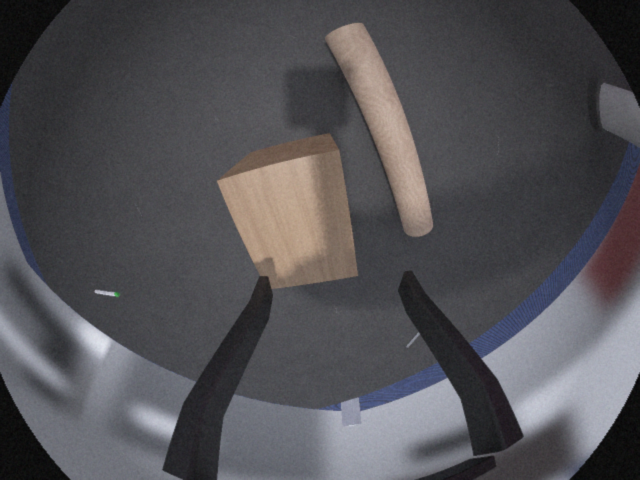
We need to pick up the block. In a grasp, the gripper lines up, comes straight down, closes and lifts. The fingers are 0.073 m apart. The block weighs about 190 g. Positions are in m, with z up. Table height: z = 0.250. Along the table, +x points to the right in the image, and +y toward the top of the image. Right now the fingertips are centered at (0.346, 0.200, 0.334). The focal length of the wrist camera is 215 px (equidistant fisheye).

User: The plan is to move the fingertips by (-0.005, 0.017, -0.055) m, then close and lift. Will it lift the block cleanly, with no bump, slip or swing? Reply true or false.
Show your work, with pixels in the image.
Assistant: Open fingertips: (273, 211) and (375, 209)
Their height above the table: 0.029 m
Way in: a finger hits the block at (264, 253).
Answer: false

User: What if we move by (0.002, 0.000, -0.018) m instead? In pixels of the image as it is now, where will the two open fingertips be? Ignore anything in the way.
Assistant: (278, 264) and (394, 260)

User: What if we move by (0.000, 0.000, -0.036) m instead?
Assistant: (279, 247) and (384, 244)

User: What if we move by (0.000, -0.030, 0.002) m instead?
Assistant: (278, 319) and (389, 315)

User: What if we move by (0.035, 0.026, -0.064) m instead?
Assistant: (329, 194) and (421, 195)
